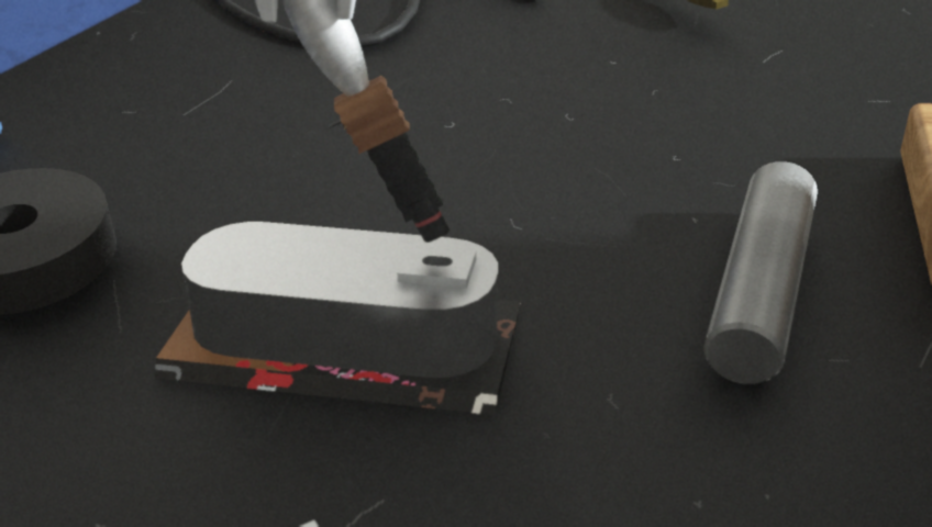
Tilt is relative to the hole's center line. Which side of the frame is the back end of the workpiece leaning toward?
Left

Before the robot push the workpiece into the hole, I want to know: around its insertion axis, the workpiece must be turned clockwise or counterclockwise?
Clockwise

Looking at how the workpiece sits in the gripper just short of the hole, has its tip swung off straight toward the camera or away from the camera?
Its tip has swung 3.6° toward the camera.

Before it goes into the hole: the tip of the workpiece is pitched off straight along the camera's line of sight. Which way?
Toward the lens

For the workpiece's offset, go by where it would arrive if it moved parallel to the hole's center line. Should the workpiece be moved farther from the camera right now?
No

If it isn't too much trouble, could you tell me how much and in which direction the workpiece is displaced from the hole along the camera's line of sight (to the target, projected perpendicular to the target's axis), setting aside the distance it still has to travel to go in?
2 mm away from the camera
